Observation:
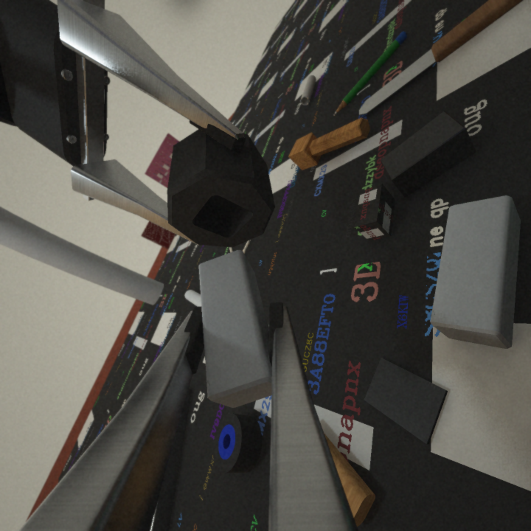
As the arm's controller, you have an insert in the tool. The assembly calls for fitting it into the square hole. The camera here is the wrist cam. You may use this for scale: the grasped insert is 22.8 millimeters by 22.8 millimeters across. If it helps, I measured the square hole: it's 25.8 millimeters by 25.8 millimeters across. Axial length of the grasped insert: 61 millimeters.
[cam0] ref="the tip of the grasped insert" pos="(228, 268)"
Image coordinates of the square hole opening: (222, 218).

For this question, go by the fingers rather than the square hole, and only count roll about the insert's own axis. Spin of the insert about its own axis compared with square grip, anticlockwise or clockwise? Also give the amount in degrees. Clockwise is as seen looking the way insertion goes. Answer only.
anticlockwise, 11°
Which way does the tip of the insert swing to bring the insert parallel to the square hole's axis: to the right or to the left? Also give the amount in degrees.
right, 5°
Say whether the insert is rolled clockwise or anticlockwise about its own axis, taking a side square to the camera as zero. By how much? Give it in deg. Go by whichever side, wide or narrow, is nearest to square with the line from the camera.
anticlockwise, 17°
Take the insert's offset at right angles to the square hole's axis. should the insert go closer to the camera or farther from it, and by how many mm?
closer to the camera, 7.2 mm
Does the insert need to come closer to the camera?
Yes.
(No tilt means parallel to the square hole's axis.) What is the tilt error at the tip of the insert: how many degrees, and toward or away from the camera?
8° away from the camera
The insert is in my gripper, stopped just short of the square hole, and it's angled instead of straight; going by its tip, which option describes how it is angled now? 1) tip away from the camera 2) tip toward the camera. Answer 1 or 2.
1
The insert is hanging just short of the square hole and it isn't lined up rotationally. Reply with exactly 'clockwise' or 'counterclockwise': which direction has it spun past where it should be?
clockwise
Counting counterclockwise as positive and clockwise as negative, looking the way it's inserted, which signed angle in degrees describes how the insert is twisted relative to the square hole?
-36°
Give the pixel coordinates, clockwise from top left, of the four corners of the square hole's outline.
(213, 192), (255, 213), (230, 239), (189, 223)
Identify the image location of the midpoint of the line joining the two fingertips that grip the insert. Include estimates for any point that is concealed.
(239, 313)
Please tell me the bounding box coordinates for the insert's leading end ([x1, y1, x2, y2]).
[200, 249, 252, 285]
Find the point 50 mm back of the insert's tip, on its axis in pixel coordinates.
(244, 365)
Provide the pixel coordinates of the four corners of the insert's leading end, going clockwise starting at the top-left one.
(200, 263), (239, 249), (252, 272), (217, 285)
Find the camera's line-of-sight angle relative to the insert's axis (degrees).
50°
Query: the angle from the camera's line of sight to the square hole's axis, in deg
46°
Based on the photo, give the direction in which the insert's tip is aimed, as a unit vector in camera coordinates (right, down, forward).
[-0.24, -0.75, 0.62]
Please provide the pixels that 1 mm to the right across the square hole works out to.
1.9
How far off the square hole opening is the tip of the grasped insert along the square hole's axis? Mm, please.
27.9 mm
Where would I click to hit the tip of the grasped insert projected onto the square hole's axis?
(224, 260)
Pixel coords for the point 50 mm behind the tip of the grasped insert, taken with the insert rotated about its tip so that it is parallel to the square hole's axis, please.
(232, 371)
